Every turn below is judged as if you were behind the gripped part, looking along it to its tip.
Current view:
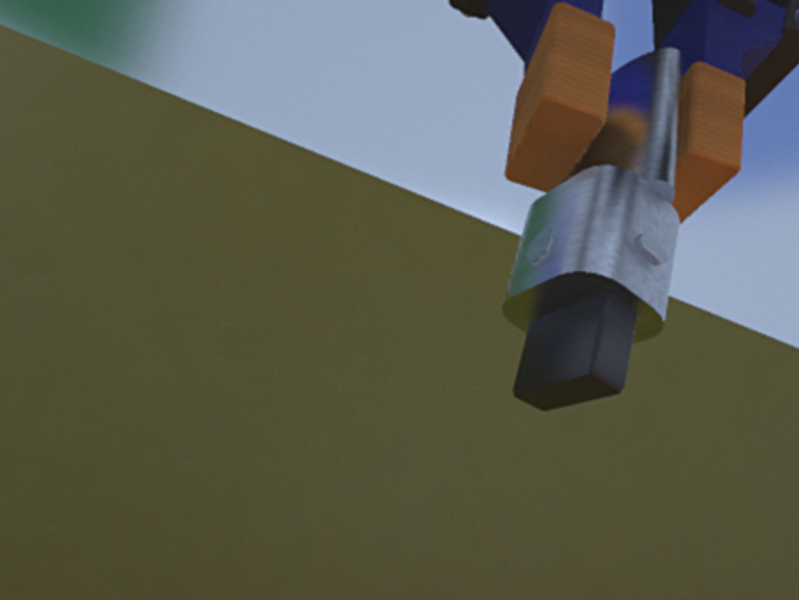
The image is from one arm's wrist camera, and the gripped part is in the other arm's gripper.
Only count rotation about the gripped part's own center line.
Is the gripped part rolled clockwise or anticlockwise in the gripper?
anticlockwise
